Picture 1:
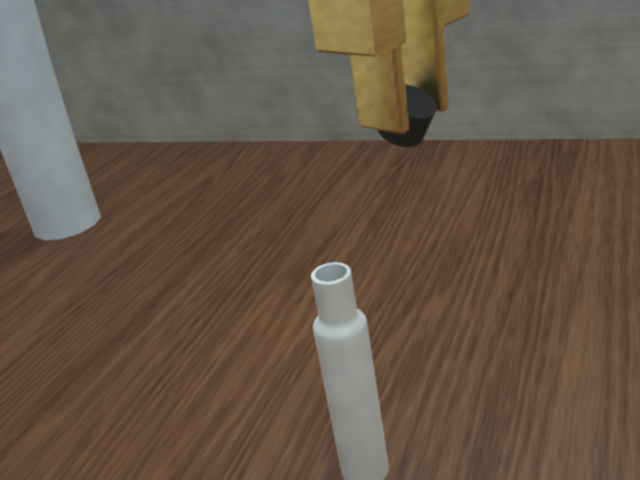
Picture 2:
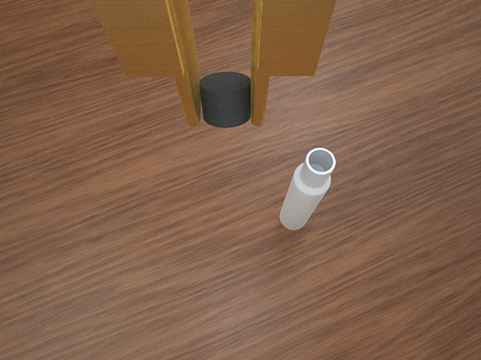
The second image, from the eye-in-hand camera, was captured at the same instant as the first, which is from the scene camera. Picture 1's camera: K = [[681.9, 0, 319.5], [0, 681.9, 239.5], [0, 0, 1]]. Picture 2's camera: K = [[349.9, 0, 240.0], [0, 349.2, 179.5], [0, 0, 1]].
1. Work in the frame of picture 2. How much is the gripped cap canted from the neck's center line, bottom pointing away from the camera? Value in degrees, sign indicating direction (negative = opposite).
-29

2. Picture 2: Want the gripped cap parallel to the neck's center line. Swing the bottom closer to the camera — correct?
no

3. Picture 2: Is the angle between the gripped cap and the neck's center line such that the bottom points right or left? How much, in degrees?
right, 7°

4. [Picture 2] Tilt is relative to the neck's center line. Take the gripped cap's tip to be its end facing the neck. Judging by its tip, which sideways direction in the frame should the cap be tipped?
Left

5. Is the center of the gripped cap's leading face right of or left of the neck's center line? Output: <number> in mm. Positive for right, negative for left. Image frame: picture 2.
-40
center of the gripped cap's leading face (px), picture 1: (399, 130)
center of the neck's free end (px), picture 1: (330, 272)
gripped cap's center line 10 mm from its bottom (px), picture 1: (409, 108)
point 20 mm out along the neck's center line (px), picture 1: (321, 220)
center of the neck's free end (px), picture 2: (320, 160)
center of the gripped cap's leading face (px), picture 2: (227, 116)
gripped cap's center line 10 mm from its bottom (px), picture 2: (225, 89)
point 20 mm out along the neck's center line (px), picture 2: (331, 139)
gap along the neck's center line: 36 mm
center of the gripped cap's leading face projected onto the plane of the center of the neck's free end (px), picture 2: (230, 158)
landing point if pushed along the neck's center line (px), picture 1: (409, 222)
